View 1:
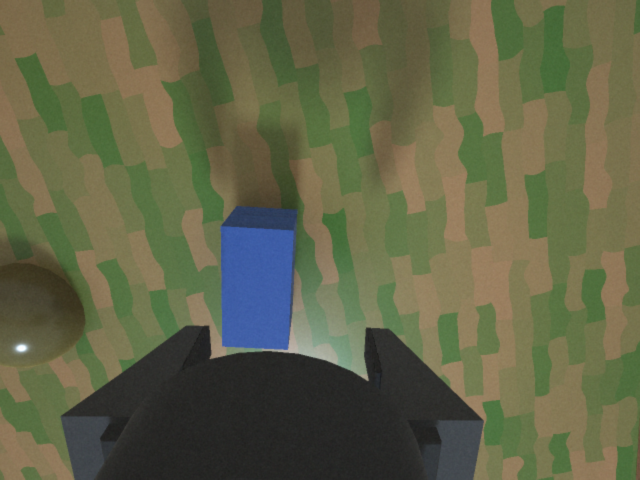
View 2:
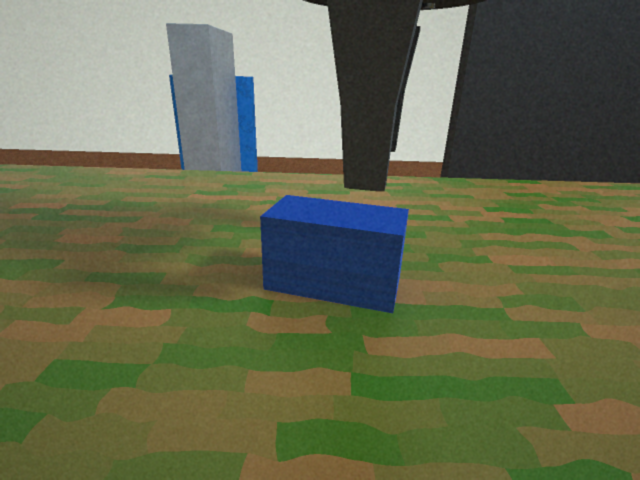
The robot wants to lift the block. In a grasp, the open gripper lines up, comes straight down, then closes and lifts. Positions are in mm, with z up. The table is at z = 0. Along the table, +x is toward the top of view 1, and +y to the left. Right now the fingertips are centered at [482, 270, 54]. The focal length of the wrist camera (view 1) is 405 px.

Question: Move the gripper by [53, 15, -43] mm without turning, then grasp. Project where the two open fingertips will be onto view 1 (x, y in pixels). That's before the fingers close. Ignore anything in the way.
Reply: [190, 190] and [325, 193]

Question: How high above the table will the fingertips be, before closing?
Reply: 11 mm

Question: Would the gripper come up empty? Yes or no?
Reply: Yes
